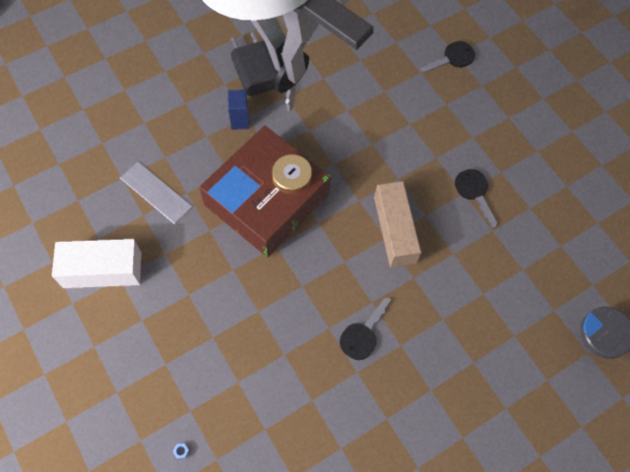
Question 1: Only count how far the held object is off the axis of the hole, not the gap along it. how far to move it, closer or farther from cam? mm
farther, 1.7 mm
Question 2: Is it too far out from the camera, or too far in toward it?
Too far in toward the camera, 1.7 mm.
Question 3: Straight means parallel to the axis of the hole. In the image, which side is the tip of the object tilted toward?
Left
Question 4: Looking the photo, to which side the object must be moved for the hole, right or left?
Right
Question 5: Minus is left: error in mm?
-1.7 mm
